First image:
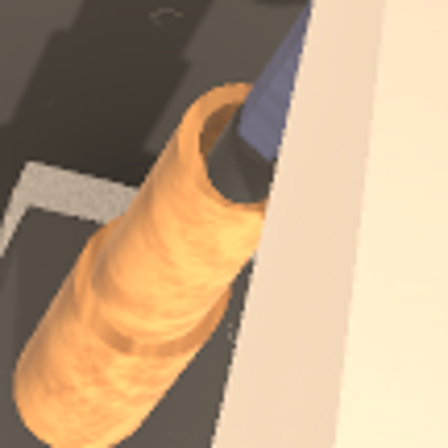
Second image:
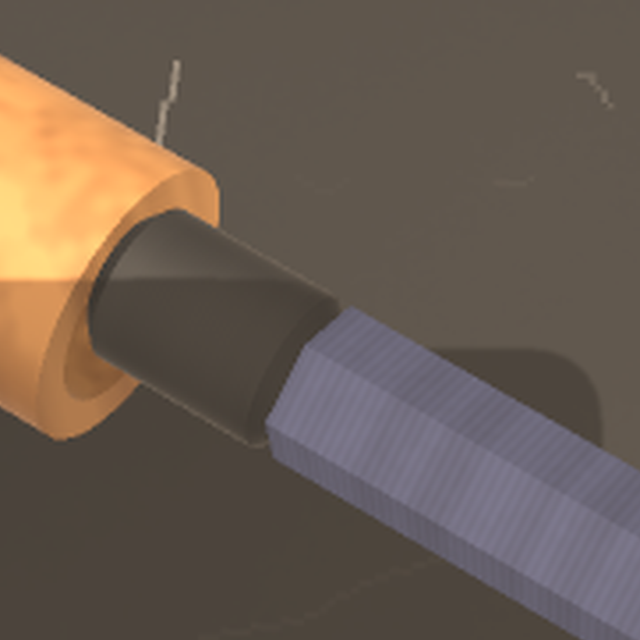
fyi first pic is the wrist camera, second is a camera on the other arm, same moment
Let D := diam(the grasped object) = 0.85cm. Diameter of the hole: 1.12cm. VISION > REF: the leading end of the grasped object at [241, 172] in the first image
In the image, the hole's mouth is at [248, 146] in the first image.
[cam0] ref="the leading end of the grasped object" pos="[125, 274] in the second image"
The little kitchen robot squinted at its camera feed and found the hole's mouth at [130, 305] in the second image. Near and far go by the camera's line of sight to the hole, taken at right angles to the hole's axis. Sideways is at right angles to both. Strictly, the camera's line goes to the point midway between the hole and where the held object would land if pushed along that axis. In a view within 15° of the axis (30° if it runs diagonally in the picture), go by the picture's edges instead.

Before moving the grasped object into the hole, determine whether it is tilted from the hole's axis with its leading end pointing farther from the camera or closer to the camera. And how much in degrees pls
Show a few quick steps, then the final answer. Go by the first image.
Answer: If it were straight, the grasped object would be seen about 31° from end-on
It's seen about 31° from end-on
Its rear end leans 31 - 31 = 0°
Answer: 0°

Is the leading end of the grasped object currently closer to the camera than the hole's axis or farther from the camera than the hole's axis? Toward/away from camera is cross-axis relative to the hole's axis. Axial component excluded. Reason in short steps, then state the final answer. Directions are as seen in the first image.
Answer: The first image: leading end at [241, 172], hole at [248, 146]
The second image: leading end at [125, 274], hole at [130, 305]
Let g be the gap along the axis, d the offset away from the first image's camera, and s the offset to the right in the first image
s ≈ 1.1 mm
In the first image it looks -2.7 mm out along the axis: 0.53 g + 0.85 d = -2.7
In the second image it looks -1.0 mm out along the axis: 0.93 g + 0.28 d - 0.22 s = -1.0
Solving: g = 0.2 mm, d = -3.3 mm
Answer: Closer
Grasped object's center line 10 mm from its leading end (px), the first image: [270, 130]
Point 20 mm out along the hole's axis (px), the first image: [309, 57]
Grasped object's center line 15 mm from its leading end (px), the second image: [375, 419]
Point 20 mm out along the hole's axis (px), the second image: [458, 496]
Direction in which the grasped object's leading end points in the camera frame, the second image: [-0.85, -0.48, 0.21]
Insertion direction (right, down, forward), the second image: [-0.85, -0.48, 0.21]
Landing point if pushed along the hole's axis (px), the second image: [123, 272]
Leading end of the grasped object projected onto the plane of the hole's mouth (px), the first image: [240, 172]

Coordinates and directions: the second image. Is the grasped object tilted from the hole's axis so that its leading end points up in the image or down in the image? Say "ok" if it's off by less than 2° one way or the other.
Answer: ok
